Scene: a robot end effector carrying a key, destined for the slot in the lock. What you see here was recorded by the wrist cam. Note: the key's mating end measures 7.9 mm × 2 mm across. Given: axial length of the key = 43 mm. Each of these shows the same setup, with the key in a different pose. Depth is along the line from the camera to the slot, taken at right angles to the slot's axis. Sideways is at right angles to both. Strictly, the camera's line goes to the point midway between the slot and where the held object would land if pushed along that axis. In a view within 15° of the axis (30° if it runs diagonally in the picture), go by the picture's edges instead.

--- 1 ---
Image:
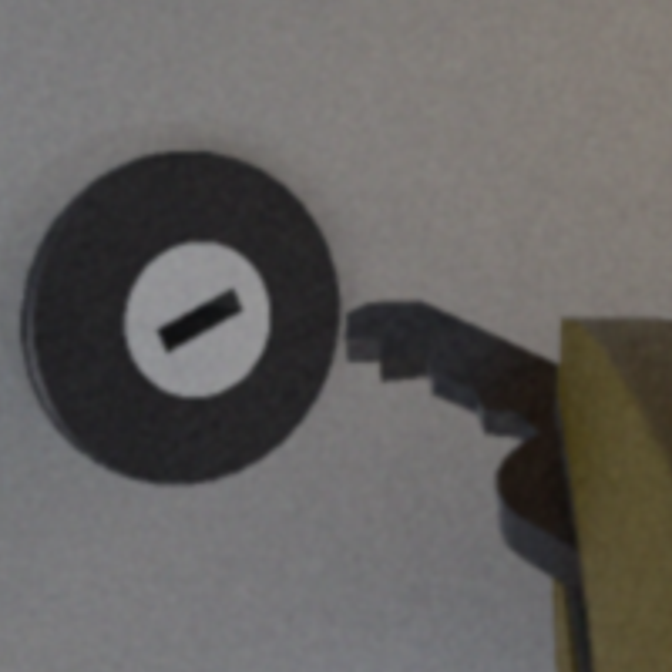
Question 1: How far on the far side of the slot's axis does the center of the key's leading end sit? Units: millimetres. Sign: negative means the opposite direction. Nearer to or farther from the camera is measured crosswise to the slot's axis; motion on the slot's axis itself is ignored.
3.0
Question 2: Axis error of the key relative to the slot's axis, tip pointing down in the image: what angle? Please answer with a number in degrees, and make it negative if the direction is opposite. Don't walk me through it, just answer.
-13
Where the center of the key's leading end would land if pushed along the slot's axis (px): [234, 300]
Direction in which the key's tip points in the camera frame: [-0.71, -0.30, 0.64]

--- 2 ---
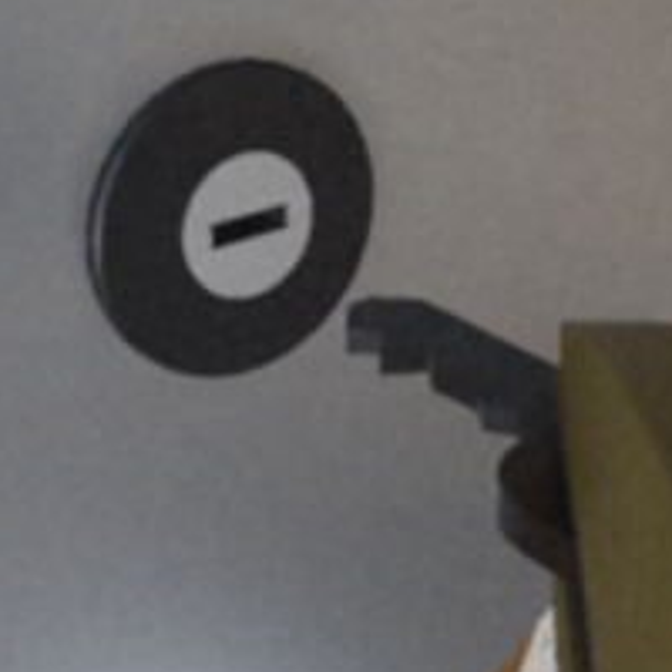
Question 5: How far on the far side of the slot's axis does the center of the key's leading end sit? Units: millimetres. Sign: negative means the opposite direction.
-3.4
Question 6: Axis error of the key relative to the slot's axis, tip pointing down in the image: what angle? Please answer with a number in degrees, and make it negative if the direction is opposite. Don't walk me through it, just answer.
-1
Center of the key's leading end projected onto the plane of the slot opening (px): [209, 237]
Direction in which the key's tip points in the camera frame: [-0.71, -0.33, 0.62]

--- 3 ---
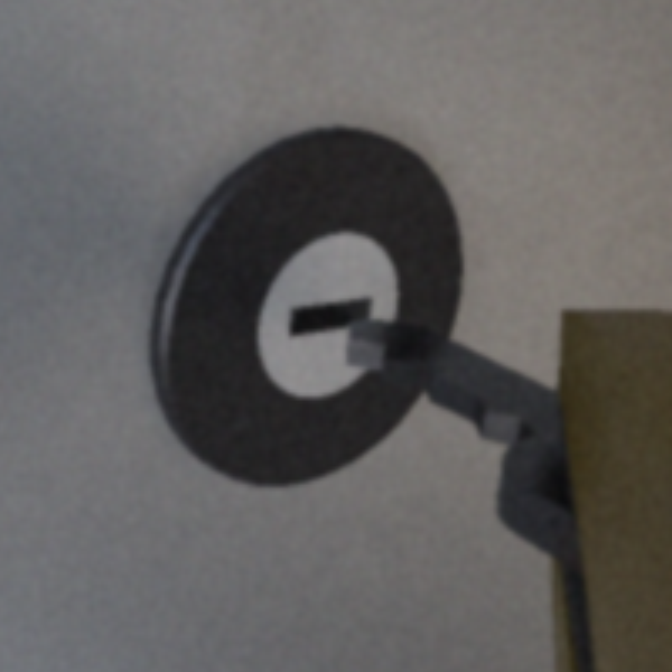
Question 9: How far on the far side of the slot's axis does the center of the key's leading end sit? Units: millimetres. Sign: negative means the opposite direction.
-0.2
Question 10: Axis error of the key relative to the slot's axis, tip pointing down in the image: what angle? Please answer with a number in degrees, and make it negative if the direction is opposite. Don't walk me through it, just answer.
0
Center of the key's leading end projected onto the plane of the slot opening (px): [329, 316]
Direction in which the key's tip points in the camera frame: [-0.71, -0.31, 0.63]

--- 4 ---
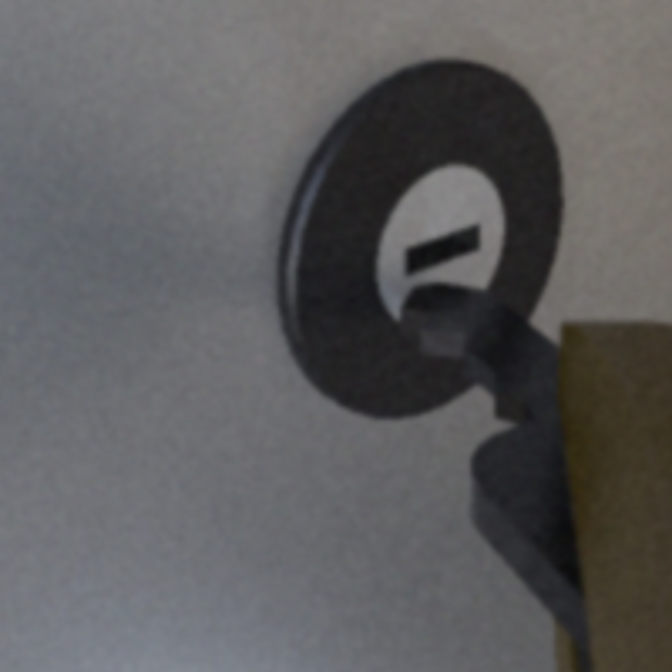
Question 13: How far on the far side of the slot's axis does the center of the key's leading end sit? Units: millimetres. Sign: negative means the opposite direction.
-0.3
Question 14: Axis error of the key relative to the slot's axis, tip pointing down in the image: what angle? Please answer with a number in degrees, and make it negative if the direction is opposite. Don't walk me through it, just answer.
-9
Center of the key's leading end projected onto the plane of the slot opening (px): [421, 293]
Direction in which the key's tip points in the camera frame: [-0.50, -0.39, 0.77]

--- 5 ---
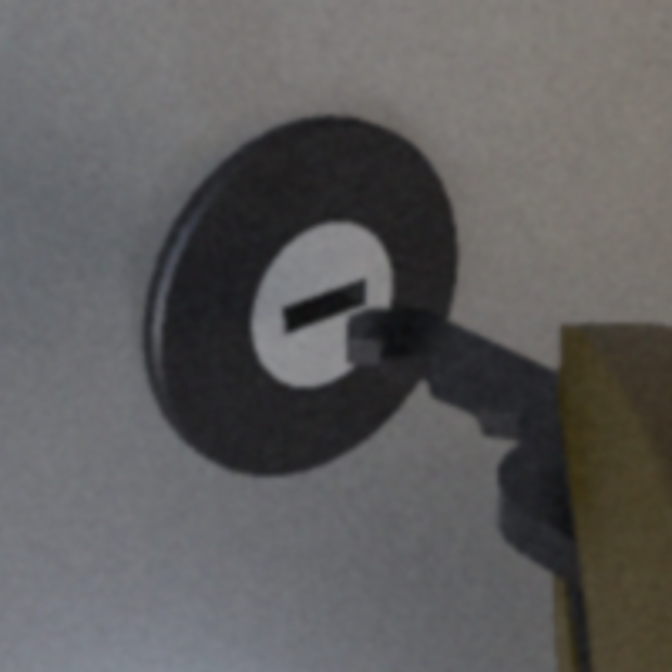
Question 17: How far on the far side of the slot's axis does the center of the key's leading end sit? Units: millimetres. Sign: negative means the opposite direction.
0.0
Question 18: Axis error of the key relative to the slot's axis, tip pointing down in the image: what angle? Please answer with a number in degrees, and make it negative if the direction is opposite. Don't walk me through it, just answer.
0
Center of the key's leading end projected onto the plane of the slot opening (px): [325, 305]
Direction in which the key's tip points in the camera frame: [-0.71, -0.30, 0.64]

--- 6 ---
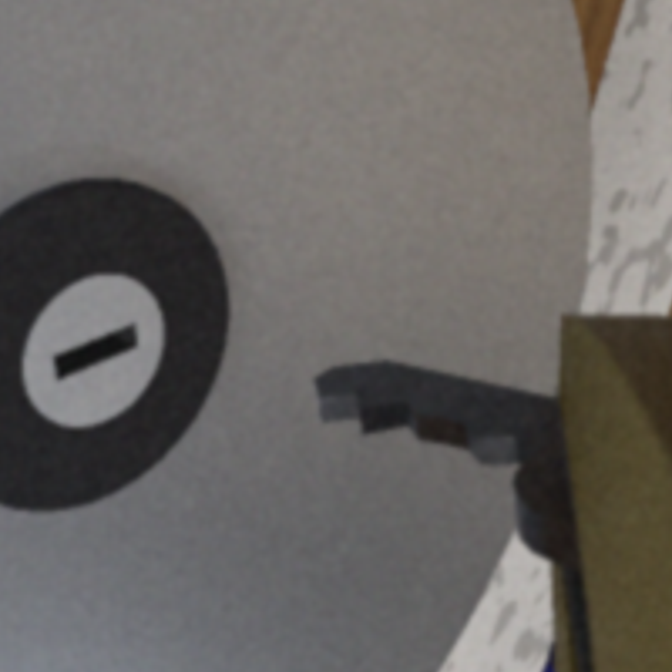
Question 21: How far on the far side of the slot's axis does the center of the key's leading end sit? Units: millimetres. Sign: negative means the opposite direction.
0.5
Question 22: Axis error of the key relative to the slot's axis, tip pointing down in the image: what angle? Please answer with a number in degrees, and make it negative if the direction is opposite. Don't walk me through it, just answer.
7
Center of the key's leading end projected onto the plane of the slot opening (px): [130, 298]
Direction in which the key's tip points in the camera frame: [-0.81, -0.13, 0.57]
